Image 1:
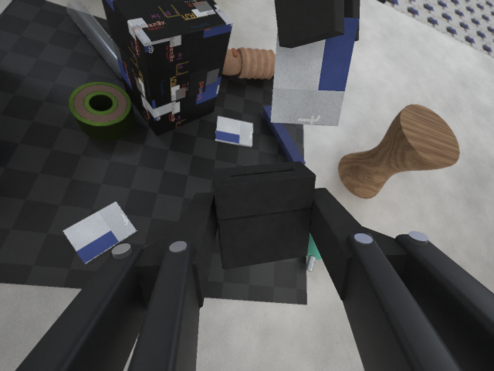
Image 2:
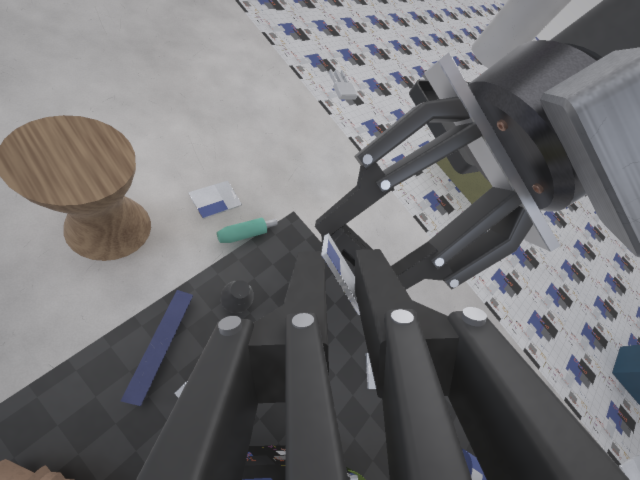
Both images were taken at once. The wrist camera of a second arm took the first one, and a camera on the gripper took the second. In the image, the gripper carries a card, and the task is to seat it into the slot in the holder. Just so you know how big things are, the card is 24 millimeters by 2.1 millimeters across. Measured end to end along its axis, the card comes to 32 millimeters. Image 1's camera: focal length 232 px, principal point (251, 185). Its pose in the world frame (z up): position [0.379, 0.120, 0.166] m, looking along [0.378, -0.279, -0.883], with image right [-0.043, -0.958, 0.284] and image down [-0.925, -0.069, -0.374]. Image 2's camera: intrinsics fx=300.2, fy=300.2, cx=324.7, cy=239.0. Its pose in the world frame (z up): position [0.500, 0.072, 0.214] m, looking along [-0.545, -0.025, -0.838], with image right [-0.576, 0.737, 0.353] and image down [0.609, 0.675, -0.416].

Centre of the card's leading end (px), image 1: (303, 123)
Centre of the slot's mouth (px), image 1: (262, 171)
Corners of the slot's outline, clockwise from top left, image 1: (230, 173), (290, 167), (293, 170), (231, 176)
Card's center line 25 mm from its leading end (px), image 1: (314, 44)
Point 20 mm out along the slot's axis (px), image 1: (262, 119)
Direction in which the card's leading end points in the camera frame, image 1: [-0.04, 0.91, 0.42]
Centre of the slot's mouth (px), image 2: (359, 268)
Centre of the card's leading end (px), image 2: (340, 258)
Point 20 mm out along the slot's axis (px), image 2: (366, 284)
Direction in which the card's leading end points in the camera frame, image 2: [0.03, -0.21, 0.98]
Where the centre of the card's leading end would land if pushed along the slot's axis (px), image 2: (338, 247)
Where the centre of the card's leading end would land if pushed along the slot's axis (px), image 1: (300, 168)
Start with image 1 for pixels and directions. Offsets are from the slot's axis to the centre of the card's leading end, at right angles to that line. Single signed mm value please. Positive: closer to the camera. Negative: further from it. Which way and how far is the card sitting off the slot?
-4
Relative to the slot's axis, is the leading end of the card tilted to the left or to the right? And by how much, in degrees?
Left, 3°
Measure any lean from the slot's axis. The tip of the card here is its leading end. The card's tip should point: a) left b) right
b
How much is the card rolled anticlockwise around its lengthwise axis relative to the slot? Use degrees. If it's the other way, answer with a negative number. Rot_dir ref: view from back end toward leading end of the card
-16
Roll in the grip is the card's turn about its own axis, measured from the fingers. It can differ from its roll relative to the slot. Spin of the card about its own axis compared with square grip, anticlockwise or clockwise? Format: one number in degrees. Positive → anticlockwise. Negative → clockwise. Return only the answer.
29
